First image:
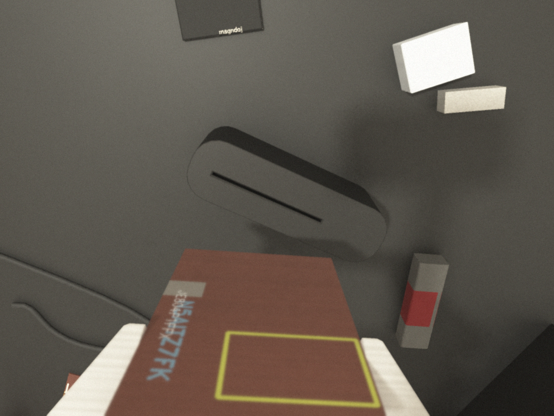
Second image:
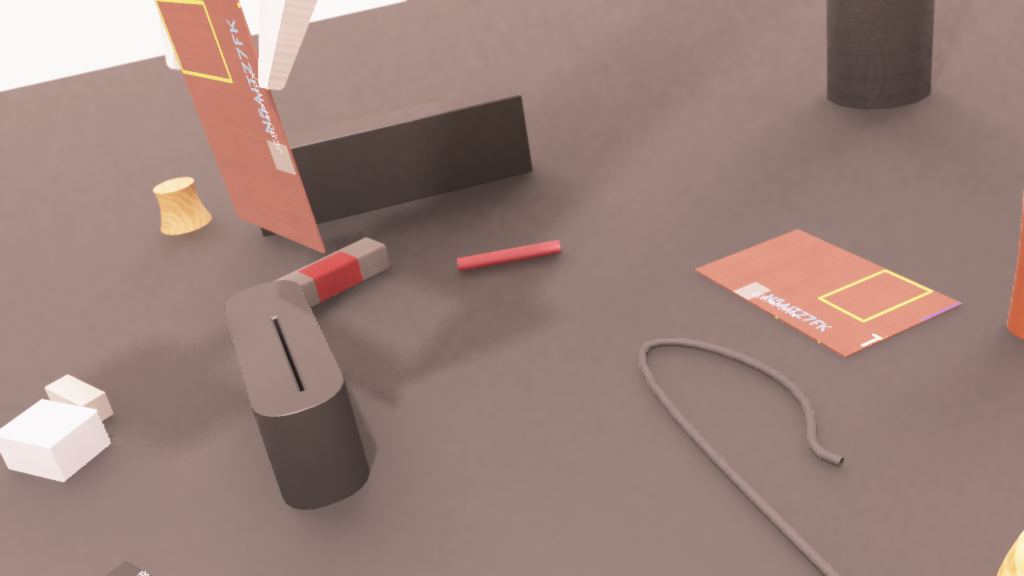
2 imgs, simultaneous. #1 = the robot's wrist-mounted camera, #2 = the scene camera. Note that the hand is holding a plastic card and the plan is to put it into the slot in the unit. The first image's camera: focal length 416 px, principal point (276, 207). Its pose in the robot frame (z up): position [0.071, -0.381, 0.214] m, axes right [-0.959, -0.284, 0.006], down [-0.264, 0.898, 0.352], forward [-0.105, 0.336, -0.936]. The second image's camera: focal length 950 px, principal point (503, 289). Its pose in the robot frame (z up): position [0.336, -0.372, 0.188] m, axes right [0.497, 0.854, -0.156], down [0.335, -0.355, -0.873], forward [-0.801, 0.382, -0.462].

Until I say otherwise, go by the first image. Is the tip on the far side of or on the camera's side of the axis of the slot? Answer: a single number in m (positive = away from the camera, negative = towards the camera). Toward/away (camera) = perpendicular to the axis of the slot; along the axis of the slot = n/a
0.0079
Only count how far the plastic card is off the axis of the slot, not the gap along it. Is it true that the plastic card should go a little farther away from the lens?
No
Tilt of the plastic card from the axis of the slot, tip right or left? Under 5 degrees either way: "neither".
neither
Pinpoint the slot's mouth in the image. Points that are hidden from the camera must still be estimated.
(268, 198)
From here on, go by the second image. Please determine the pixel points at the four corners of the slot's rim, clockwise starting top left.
(272, 318), (276, 317), (304, 387), (299, 389)
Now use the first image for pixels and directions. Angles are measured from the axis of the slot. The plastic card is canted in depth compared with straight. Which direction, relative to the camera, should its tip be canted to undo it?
Toward the camera
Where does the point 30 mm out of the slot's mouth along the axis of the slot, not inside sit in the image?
(267, 224)
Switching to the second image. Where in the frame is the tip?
(279, 234)
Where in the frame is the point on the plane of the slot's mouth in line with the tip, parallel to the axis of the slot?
(311, 342)
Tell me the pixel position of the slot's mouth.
(287, 350)
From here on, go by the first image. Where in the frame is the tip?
(258, 254)
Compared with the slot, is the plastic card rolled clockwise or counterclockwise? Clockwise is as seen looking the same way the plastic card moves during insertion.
counterclockwise
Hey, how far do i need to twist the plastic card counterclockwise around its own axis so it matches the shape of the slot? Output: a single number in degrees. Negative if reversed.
-21
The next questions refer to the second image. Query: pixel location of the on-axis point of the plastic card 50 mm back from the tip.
(223, 82)
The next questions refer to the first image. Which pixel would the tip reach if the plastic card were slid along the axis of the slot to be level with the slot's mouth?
(261, 214)
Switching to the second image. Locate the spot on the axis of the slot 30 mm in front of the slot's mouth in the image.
(262, 270)
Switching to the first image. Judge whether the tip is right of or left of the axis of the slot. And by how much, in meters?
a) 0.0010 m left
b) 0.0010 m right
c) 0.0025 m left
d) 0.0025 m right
c
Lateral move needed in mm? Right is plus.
2.5 mm
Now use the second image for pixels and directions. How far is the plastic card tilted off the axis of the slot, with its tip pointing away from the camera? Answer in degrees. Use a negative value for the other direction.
1
